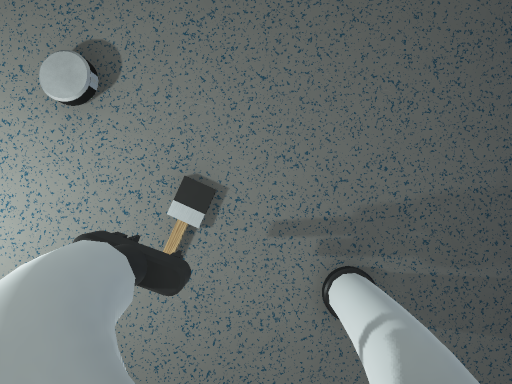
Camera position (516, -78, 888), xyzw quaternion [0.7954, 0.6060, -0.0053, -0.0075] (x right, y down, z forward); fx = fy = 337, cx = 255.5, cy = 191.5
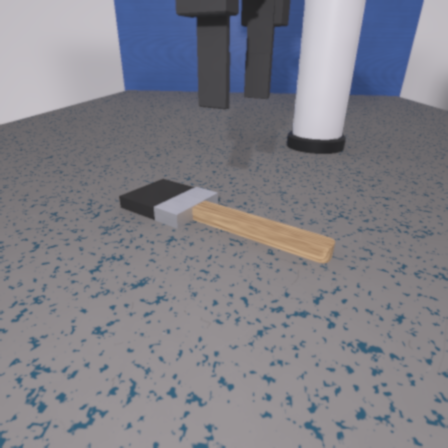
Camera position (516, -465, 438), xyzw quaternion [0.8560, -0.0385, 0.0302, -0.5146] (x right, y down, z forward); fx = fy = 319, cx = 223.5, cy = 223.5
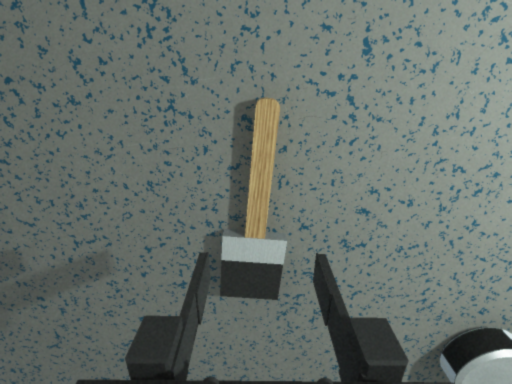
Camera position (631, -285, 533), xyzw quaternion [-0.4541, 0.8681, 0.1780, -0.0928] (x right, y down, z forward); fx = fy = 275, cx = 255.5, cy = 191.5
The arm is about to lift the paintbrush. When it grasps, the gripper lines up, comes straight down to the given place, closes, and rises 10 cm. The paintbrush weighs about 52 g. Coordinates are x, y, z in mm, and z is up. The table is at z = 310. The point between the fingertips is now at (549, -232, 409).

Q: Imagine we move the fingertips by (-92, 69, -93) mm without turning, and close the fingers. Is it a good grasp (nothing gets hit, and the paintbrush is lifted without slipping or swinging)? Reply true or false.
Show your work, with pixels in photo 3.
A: Open fingertips: (226, 298) and (283, 299)
Their height above the table: 6 mm
Way in: a finger hits the paintbrush at (225, 296).
Answer: false

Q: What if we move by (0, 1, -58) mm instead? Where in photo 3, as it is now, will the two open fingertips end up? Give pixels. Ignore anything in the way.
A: (220, 217) and (298, 218)

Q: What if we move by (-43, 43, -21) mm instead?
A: (204, 316) and (286, 317)
